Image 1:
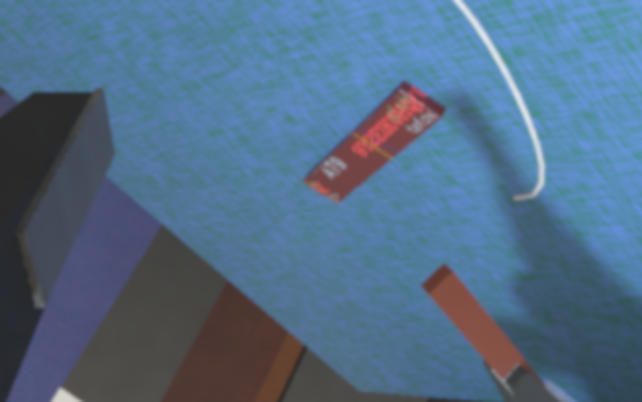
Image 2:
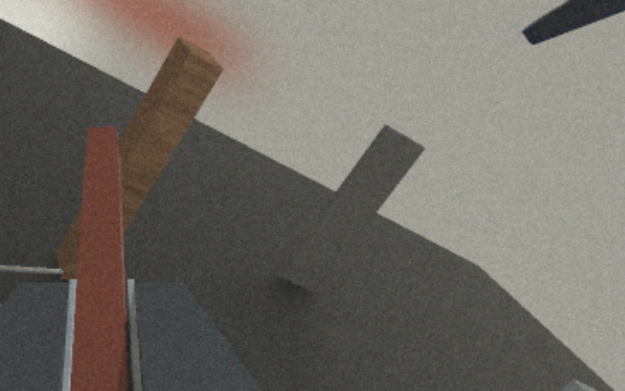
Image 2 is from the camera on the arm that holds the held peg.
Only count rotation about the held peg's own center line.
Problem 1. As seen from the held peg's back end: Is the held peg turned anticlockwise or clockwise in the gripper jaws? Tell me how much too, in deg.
4° anticlockwise
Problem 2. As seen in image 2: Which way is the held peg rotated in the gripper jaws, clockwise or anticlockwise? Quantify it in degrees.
4° anticlockwise
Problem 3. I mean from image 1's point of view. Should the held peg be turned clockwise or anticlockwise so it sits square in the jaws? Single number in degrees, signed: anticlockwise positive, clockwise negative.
4
